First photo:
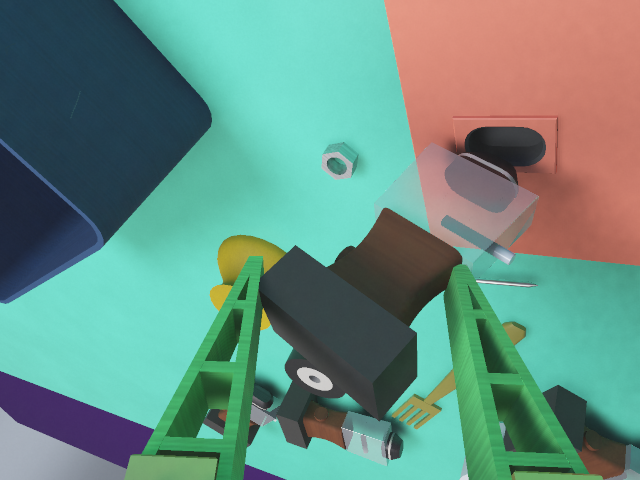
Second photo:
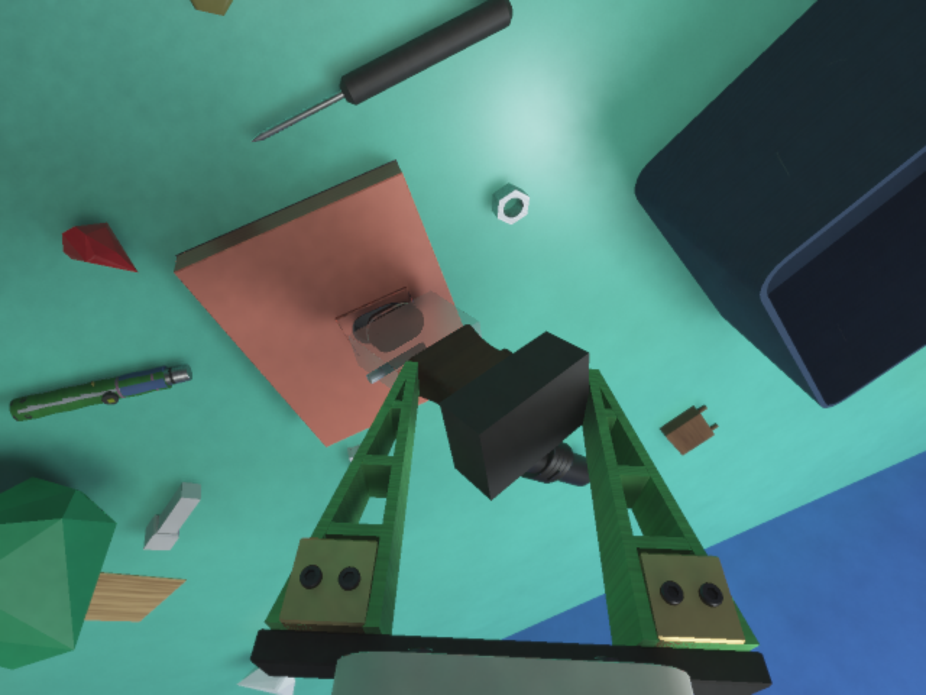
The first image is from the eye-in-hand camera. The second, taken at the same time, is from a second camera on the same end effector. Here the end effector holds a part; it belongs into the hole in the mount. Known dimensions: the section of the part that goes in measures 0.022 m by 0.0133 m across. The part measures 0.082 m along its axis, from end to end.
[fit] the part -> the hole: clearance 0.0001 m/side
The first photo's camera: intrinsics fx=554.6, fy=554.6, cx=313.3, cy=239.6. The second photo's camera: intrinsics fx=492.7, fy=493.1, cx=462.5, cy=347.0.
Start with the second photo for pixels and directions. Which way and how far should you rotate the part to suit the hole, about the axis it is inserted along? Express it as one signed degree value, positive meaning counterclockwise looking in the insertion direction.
+11°
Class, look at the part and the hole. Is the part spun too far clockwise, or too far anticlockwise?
clockwise
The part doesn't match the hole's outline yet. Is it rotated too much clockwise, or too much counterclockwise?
It's rotated too much clockwise.
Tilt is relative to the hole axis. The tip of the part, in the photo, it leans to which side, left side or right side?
left
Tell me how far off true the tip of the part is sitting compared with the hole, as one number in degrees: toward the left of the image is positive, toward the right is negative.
23°
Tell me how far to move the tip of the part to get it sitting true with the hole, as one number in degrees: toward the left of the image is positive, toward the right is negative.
-23°
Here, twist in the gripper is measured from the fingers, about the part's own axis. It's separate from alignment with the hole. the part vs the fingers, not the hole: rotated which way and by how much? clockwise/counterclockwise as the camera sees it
counterclockwise, 13°
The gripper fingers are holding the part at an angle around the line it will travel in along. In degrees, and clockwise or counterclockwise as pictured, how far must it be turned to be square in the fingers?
13 degrees, clockwise
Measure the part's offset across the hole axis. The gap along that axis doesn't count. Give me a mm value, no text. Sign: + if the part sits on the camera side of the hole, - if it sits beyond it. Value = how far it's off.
5
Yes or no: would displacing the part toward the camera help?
No
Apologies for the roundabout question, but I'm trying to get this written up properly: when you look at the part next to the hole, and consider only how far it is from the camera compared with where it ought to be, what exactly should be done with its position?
Move it farther from the camera
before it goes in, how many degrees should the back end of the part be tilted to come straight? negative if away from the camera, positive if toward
-4°
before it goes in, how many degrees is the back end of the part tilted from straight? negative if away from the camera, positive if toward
+4°
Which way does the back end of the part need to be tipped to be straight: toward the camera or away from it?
The back end needs to be tipped away from the camera.
